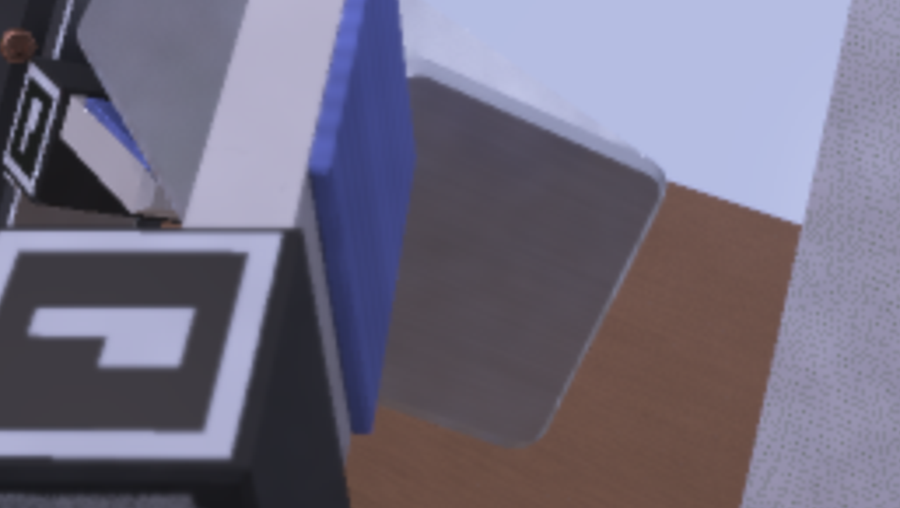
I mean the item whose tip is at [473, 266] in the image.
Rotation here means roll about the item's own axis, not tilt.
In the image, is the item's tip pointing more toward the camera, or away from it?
Toward
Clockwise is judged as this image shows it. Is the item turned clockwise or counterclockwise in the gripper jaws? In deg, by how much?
Clockwise, 10°
